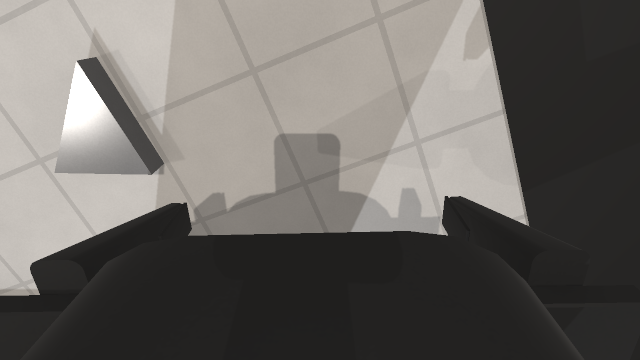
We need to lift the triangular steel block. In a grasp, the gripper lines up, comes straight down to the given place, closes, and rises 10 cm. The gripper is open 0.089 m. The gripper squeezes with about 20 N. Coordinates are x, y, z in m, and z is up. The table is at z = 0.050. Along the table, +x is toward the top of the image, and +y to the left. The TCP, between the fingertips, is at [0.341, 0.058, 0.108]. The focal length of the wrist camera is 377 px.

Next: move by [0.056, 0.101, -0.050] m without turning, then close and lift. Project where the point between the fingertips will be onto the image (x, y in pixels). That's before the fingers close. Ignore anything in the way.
[74, 34]

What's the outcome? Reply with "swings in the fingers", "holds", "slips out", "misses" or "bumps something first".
misses
